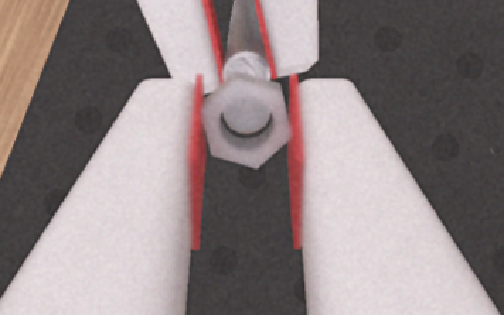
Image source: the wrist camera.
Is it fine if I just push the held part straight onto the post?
Yes. It's lined up and straight, so push it straight on.

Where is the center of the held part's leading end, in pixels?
(246, 113)

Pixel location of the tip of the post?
(246, 111)

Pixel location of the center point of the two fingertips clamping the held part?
(246, 115)

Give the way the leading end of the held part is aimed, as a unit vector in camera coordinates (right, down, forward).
[-0.04, -0.14, 0.99]

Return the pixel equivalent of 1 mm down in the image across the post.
7.9

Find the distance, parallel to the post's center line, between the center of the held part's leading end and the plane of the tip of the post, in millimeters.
Unclear from nearly end-on: roughly 0 to 3 mm. A side view would help.

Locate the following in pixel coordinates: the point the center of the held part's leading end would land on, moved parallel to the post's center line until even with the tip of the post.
(246, 111)

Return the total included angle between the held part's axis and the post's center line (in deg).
0
